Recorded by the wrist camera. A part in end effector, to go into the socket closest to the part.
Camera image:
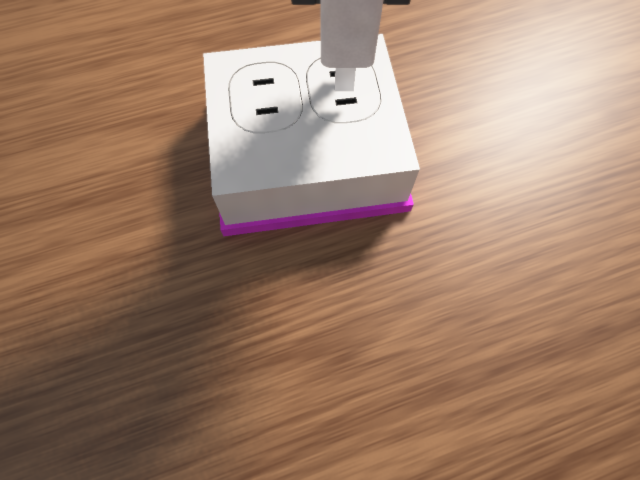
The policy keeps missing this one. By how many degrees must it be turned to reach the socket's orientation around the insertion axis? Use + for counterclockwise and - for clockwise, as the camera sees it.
8.4°
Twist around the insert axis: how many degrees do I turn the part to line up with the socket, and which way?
8.4°, counterclockwise
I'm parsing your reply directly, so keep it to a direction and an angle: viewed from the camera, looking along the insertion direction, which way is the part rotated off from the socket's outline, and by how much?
clockwise 8.4°
